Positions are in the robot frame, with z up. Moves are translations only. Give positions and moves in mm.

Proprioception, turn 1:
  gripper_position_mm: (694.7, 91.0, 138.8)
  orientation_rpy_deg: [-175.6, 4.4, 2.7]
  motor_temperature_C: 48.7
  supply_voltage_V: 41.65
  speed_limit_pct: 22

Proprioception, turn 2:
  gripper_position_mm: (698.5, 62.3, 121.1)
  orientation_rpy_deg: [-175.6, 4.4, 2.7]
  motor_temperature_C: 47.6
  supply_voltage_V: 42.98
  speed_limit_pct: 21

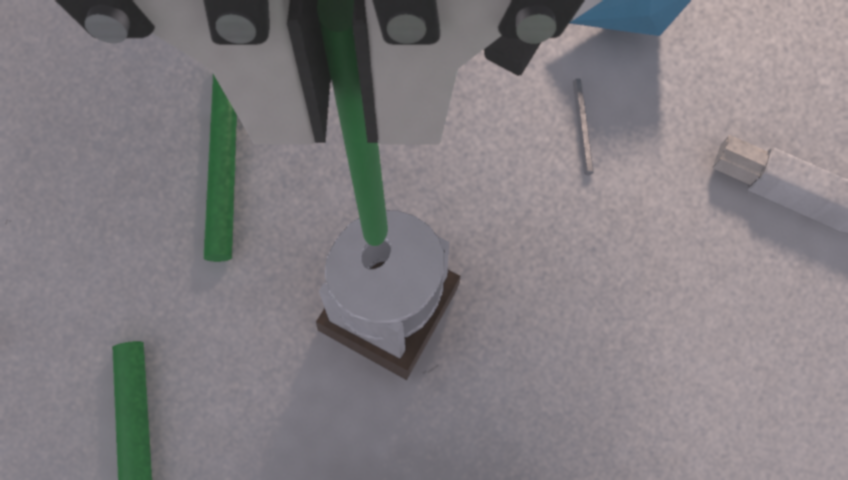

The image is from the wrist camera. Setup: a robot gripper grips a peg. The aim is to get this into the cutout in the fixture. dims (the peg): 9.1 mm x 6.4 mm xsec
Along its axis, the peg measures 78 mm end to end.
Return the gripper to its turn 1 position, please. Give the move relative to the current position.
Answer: (-3.8, 28.7, 17.7)
